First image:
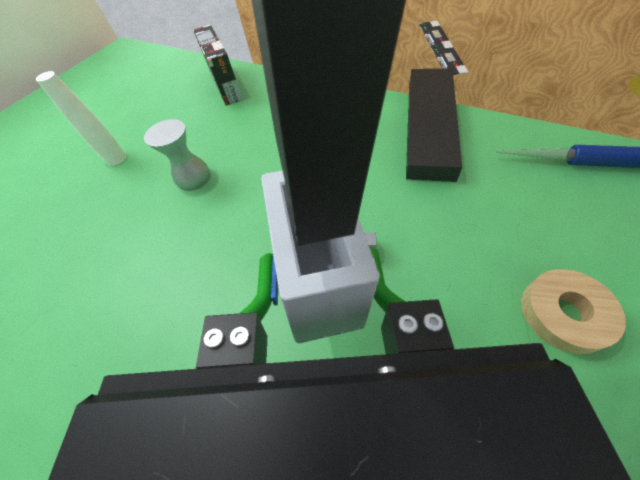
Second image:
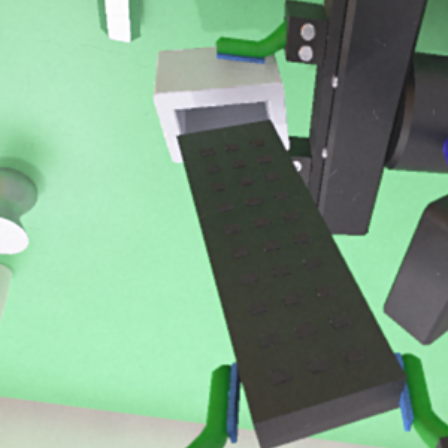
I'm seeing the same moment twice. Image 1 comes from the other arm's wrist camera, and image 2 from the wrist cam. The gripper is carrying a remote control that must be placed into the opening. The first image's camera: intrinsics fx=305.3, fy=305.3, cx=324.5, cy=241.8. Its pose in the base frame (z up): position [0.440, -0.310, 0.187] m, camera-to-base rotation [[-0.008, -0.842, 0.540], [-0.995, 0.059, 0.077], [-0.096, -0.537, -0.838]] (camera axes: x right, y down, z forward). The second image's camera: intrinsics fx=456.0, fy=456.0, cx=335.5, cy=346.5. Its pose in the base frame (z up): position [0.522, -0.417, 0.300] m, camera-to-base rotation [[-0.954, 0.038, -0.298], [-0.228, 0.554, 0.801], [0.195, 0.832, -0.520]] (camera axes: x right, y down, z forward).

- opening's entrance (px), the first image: [313, 219]
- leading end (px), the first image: [311, 183]
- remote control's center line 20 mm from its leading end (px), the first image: [309, 131]
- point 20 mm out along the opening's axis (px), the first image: [310, 177]
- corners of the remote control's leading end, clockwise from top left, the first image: [275, 138], [322, 131], [354, 235], [298, 246]
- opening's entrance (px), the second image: [225, 124]
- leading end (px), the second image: [227, 145]
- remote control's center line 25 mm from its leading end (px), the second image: [240, 177]
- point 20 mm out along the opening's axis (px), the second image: [228, 148]
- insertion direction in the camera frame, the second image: [-0.19, -0.78, 0.59]
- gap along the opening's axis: 17.7 mm
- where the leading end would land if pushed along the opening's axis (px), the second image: [225, 124]
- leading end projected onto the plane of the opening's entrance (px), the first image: [314, 219]
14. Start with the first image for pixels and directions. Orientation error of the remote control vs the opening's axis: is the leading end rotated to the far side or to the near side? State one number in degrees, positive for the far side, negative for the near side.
8
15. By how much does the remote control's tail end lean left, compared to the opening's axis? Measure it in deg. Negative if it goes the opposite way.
-1
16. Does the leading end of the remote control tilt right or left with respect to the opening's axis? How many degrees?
left, 1 degree
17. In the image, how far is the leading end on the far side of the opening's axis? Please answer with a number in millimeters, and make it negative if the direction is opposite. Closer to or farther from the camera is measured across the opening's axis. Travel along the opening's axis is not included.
0.0
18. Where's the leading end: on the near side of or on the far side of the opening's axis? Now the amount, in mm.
0.0 mm
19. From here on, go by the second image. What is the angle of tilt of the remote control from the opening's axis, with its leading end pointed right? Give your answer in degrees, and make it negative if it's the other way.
-8
